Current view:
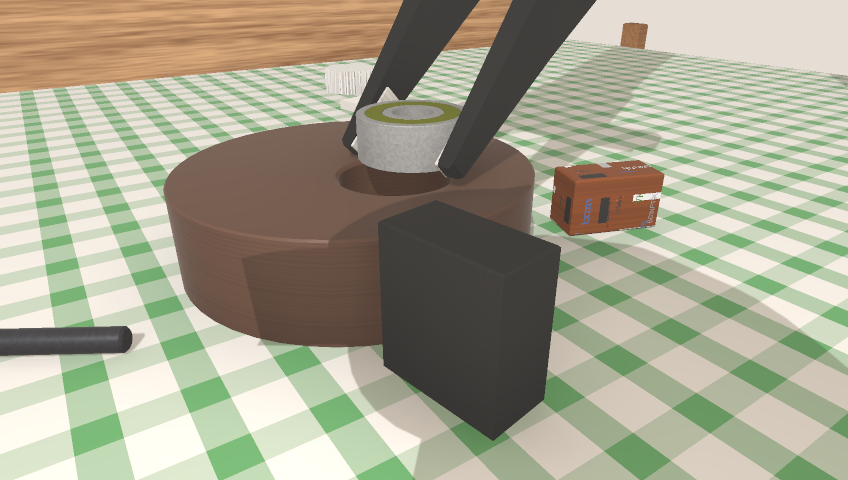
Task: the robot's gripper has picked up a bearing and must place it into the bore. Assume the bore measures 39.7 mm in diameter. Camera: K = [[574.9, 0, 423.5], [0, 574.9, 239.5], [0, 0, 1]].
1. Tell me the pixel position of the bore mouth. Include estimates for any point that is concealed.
(395, 174)
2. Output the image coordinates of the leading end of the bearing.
(413, 154)
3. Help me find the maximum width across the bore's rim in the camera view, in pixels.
114 px
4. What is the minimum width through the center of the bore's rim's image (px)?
38 px
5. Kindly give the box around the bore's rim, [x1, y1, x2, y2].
[338, 157, 452, 194]
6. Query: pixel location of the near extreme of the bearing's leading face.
(414, 172)
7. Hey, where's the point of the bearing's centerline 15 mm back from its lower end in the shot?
(412, 112)
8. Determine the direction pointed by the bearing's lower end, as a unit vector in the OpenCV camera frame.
[0.00, 0.90, 0.44]
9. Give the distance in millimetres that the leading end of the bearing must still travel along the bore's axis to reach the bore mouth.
5 mm
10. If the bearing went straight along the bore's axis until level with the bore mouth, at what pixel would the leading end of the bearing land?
(413, 168)
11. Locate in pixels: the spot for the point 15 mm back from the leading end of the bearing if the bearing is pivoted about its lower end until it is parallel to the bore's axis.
(413, 112)
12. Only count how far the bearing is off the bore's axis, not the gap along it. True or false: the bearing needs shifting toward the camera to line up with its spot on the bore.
True
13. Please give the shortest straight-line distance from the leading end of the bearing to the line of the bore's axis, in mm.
9 mm
